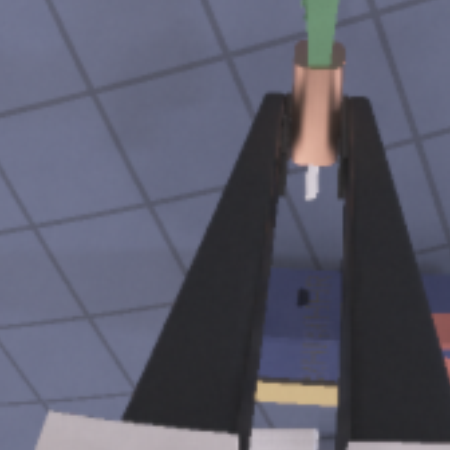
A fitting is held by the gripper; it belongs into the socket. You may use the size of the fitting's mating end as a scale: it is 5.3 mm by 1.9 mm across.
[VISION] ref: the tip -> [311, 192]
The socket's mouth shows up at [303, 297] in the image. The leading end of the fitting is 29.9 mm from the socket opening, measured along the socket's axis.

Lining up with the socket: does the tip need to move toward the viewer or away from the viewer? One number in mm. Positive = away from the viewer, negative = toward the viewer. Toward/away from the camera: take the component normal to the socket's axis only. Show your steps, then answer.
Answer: Tip at [311, 192], socket at [303, 297]
Gap along the axis ≈ 29.9 mm
Pushed straight in, it lands at [303, 306]
Its miss has a component of 9.0 px toward the viewer
Scale that way ≈ 3.32 px/mm
Offset = 9.0 / 3.32 = 2.7 mm
Final answer: 2.7
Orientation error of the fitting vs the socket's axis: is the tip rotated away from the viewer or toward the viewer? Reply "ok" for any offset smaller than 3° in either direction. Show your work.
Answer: If it were straight, the fitting would be seen about 53° from end-on
It's seen about 53° from end-on
Its tail end leans 53 - 53 = 0°
Final answer: ok
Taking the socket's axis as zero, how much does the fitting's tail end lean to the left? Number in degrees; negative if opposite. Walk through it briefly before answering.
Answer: Tip at [311, 192]
30 mm back along its center line: [319, 49]
If it were straight, that would be at [319, 49]
The difference has a component of 0.0 px to the left
At about 5.96 px/mm, that's 0.0 / 5.96 = 0.0 mm
Its tail end leans asin(0.0 / 30) = 0° that way
Final answer: 0
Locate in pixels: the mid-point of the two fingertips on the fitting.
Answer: [316, 114]
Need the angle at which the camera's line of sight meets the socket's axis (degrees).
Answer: 46°
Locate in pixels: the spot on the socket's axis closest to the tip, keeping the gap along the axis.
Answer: [311, 183]
